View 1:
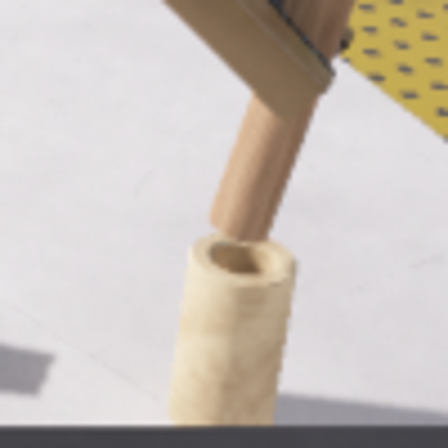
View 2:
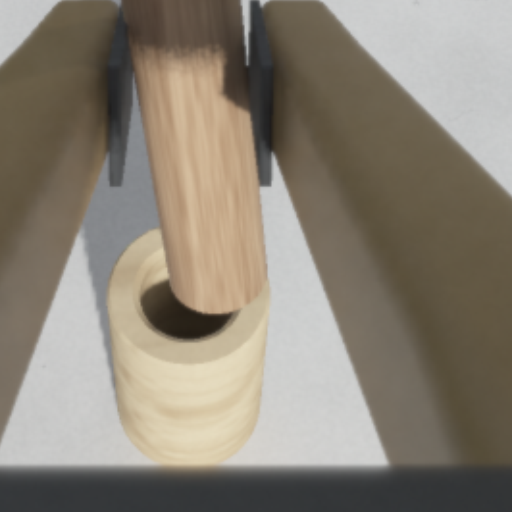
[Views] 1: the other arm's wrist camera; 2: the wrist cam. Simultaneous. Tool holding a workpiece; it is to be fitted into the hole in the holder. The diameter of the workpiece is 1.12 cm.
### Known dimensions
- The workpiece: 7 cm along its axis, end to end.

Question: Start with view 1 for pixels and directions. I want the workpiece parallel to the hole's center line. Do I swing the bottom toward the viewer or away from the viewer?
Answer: Away
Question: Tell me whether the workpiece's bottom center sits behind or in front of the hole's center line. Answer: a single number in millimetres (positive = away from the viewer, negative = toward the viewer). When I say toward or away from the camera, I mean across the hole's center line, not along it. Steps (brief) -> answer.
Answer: View 1: bottom at (237, 227), hole at (244, 257)
View 2: bottom at (218, 273), hole at (188, 291)
Let g be the gap along the axis, d the offset away from view 1's camera, and s the offset to the right in view 1
s ≈ -1.9 mm
In view 1 it looks 4.9 mm out along the axis: 0.88 g + 0.48 d = 4.9
In view 2 it looks 3.3 mm across the axis (right is positive): -0.99 d - 0.14 s = 3.3
Solving: g = 7.2 mm, d = -3.1 mm
Answer: -3.1
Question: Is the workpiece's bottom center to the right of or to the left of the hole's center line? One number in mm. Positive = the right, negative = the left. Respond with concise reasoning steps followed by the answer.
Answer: Bottom at (237, 227), hole at (244, 257)
Gap along the axis ≈ 7.3 mm
Pushed straight in, it lands at (232, 264)
Its miss has a component of 10.7 px to the left
Scale that way ≈ 5.73 px/mm
Offset = 10.7 / 5.73 = 1.9 mm
Answer: -1.9
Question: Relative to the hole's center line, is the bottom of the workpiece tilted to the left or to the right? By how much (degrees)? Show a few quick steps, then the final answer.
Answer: Bottom at (237, 227)
30 mm back along its center line: (294, 72)
If it were straight, that would be at (261, 68)
The difference has a component of 33.1 px to the right
At about 5.95 px/mm, that's 33.1 / 5.95 = 5.6 mm
Its top leans asin(5.6 / 30) = 11° that way, so its bottom points to the left
Answer: 11° left
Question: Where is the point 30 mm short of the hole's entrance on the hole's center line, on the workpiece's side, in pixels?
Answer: (267, 102)
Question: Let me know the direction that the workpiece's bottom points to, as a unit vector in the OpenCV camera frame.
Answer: [-0.32, 0.91, 0.25]
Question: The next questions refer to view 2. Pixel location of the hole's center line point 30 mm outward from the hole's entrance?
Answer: (188, 155)
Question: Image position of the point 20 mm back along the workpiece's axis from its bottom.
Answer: (202, 154)
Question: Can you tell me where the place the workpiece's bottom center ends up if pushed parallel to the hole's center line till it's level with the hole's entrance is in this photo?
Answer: (217, 302)
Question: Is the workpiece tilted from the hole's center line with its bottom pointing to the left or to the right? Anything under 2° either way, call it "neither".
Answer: Right
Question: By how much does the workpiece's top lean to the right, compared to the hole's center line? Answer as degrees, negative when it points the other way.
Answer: -6
